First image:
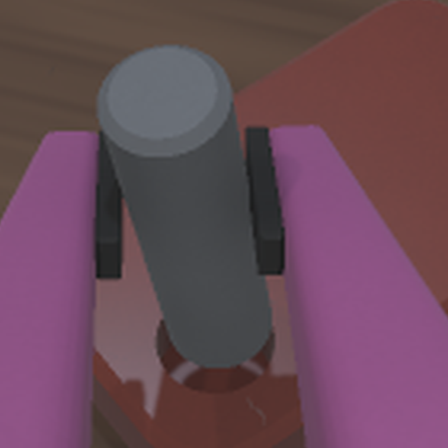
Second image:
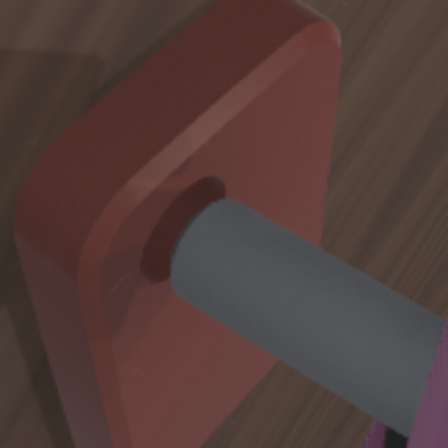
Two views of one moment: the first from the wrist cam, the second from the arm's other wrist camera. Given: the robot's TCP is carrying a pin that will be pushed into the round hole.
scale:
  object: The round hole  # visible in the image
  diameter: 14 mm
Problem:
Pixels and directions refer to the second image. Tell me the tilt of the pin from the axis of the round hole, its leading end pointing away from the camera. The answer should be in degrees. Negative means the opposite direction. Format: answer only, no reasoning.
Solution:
6
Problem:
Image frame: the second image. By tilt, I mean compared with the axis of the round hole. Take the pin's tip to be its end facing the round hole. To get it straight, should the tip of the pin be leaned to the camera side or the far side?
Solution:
Lean it 6° to the camera side.
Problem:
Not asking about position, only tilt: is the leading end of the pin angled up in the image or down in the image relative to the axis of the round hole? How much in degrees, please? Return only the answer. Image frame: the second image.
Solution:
5° down
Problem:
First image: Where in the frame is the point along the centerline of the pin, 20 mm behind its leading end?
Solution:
[200, 245]
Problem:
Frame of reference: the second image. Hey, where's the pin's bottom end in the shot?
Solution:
[199, 243]
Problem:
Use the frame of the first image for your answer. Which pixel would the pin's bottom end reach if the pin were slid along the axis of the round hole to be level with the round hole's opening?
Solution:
[220, 333]
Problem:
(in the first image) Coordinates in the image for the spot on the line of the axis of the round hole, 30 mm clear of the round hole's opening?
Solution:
[220, 201]
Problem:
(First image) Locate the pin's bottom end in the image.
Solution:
[221, 325]
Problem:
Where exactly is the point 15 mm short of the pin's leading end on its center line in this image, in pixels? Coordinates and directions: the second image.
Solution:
[307, 307]
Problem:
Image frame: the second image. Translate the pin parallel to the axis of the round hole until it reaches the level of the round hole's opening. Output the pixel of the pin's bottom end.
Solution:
[186, 233]
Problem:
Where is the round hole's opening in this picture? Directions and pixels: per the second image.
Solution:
[183, 230]
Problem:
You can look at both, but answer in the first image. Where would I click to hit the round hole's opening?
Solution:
[215, 340]
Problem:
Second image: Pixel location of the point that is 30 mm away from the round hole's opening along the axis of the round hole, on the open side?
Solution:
[400, 390]
